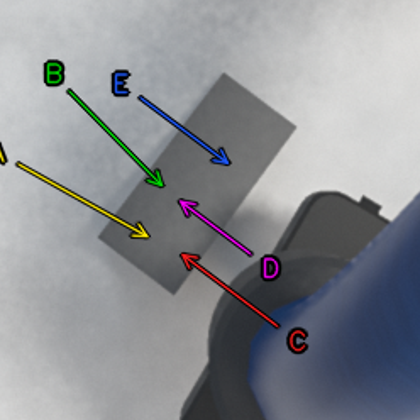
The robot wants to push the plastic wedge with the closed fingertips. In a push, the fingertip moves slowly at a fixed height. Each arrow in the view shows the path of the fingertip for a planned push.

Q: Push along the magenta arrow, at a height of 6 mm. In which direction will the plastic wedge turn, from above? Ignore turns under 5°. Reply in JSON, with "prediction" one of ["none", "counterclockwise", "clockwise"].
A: {"prediction": "none"}
